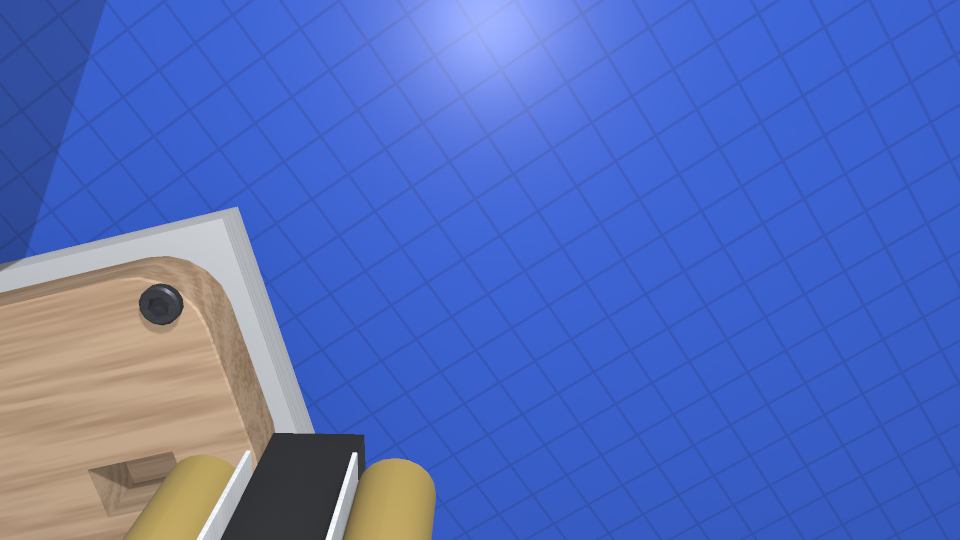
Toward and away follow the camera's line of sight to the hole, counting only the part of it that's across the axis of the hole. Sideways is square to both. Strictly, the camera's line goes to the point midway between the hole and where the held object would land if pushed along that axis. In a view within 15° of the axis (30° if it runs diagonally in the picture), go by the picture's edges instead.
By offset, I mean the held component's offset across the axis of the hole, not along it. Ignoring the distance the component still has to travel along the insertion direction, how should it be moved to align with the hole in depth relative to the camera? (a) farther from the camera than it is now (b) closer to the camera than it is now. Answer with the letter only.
a

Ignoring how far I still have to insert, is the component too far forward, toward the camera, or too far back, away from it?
It's too far forward.

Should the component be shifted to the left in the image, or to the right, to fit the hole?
It should be shifted to the left.

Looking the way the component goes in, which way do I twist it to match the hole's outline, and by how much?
Counterclockwise, 15°

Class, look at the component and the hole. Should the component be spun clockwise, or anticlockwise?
anticlockwise
